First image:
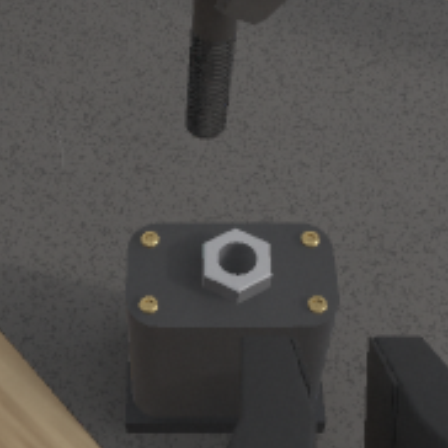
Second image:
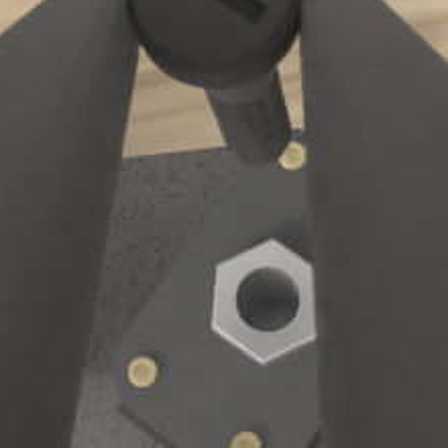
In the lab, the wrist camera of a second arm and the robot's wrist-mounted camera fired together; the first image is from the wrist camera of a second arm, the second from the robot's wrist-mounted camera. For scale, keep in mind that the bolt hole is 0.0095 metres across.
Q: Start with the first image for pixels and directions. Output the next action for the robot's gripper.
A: Move the gripped screw 8.4 mm to the right and 6.5 mm away from the viewer. Then push it straight in.
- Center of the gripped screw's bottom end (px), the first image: (205, 124)
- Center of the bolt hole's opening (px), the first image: (237, 258)
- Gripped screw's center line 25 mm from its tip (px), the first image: (213, 32)
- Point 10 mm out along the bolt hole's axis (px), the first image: (239, 233)
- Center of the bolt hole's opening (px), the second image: (267, 299)
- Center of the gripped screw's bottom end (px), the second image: (258, 133)
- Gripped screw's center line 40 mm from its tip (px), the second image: (223, 22)
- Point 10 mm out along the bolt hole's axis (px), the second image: (265, 288)
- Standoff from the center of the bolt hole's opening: 54.2 mm
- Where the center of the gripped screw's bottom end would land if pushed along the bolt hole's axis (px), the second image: (269, 227)
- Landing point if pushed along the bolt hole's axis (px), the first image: (199, 279)
